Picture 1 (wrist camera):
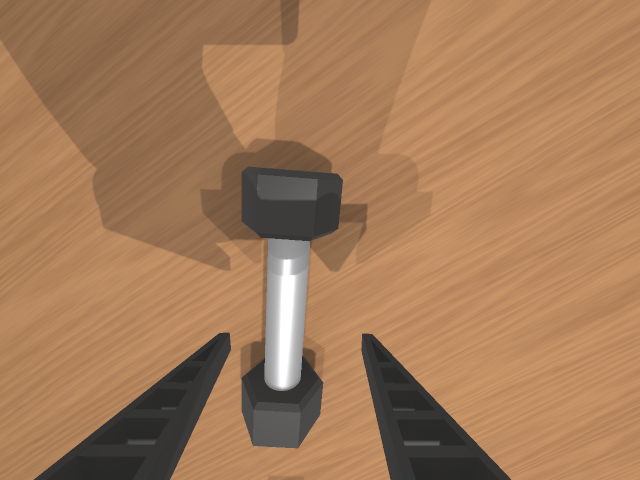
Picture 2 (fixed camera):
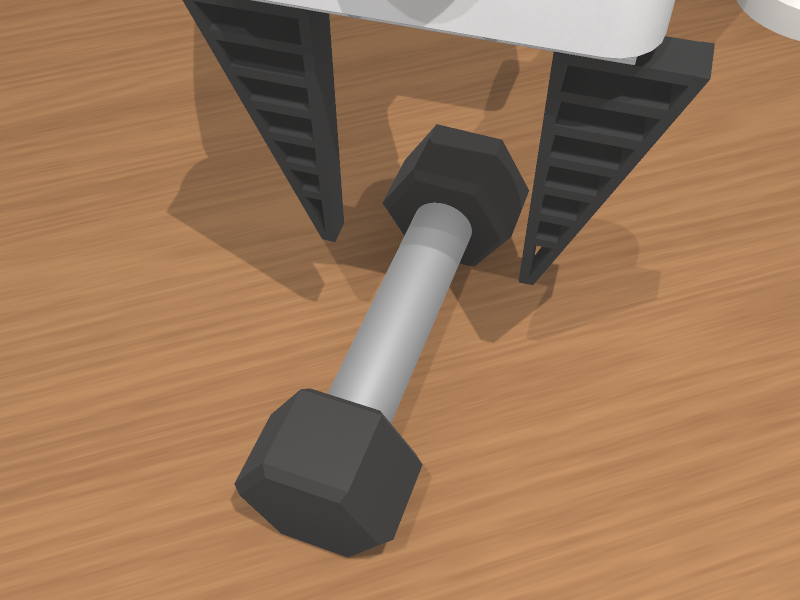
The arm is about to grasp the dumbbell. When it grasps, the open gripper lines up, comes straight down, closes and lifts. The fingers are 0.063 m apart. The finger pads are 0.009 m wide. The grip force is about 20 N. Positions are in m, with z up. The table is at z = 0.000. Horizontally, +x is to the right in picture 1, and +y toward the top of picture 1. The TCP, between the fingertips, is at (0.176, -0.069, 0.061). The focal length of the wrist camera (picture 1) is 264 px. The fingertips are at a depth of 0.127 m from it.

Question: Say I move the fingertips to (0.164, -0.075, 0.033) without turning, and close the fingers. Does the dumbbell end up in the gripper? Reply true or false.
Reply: false

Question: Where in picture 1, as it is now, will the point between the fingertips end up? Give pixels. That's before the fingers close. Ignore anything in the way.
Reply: (280, 320)

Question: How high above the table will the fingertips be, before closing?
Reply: 0.033 m
